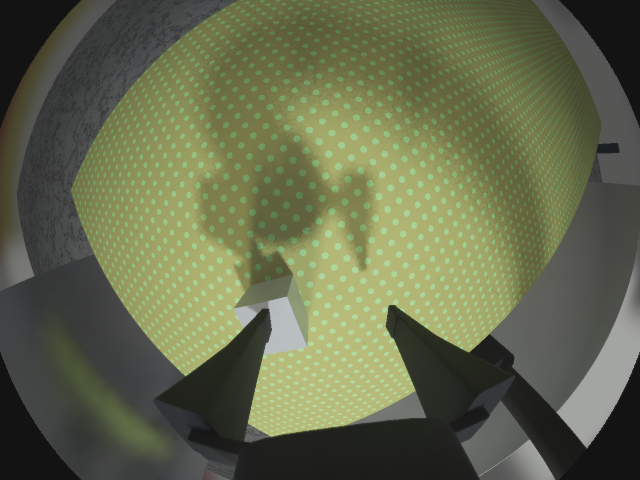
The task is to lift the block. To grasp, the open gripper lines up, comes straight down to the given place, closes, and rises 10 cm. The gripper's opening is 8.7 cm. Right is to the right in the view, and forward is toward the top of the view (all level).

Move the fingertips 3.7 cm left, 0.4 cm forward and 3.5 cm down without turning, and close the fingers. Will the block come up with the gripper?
Yes.

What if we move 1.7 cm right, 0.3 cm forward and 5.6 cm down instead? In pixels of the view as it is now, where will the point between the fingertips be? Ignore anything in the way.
[343, 286]

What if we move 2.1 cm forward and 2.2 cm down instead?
[328, 283]

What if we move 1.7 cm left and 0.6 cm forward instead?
[306, 313]
